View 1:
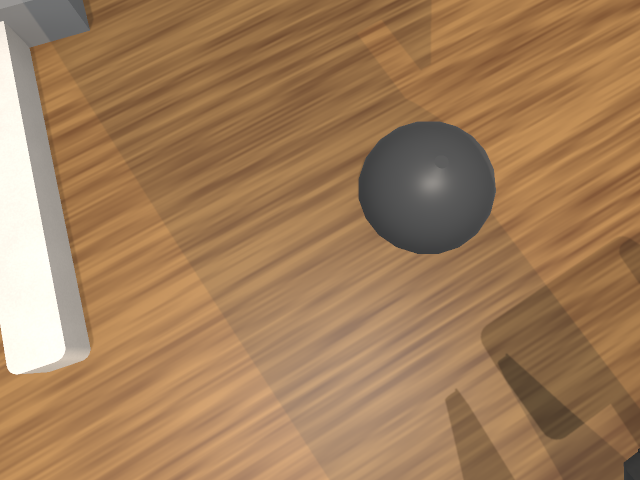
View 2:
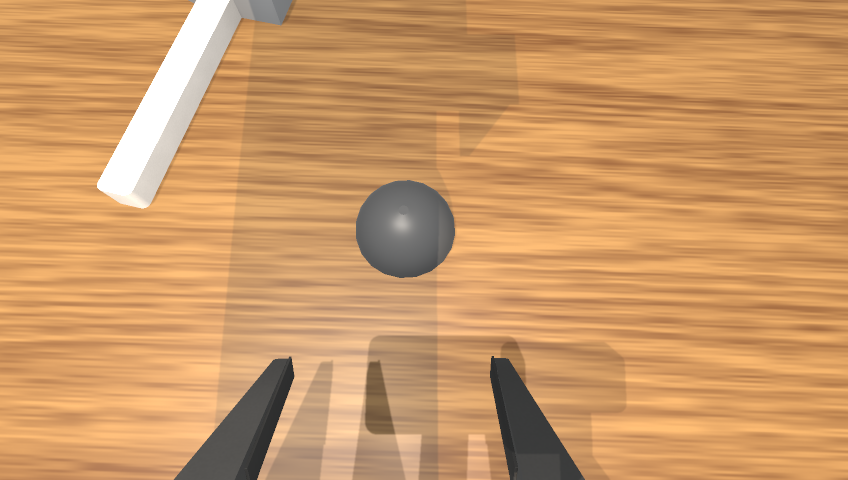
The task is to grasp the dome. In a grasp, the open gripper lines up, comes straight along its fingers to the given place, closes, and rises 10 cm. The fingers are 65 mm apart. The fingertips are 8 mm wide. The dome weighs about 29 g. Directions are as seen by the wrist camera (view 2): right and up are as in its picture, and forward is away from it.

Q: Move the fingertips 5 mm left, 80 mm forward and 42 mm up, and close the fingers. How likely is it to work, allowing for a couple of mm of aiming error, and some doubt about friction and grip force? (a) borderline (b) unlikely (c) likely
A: b

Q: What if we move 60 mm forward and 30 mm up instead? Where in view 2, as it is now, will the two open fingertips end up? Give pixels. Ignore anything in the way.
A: (331, 265) and (472, 265)

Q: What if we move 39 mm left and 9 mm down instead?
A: (175, 394) and (373, 394)

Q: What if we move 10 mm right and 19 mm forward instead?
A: (336, 351) and (510, 351)

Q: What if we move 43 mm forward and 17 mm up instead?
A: (322, 297) and (475, 296)

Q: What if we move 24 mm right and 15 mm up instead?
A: (367, 319) and (564, 318)

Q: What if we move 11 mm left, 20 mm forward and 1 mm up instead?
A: (278, 347) and (451, 346)

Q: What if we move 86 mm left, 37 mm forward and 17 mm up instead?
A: (109, 299) and (268, 298)
